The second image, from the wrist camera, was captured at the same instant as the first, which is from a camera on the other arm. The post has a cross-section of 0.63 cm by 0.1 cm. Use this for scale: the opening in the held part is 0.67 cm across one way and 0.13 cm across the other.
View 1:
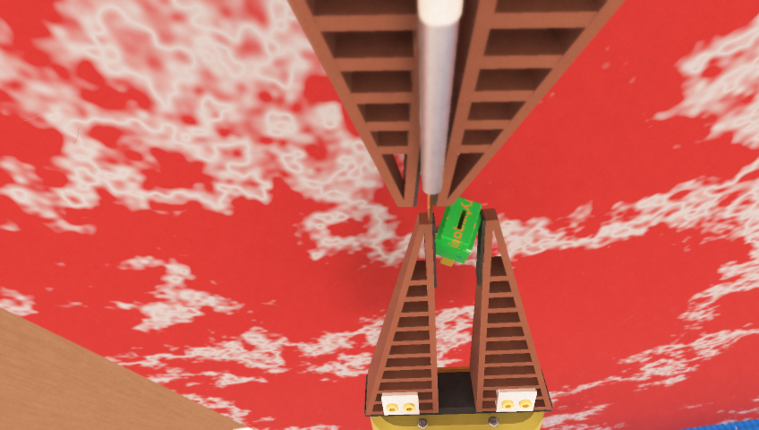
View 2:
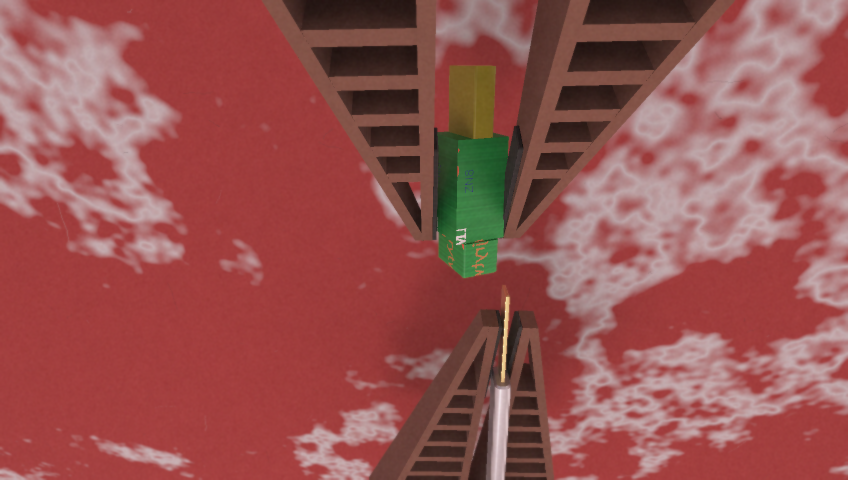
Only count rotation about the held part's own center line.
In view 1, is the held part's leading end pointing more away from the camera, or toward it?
Toward
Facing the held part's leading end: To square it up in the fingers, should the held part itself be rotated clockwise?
No
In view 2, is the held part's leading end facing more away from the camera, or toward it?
Away
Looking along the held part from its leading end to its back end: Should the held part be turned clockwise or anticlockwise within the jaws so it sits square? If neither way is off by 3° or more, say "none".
Anticlockwise
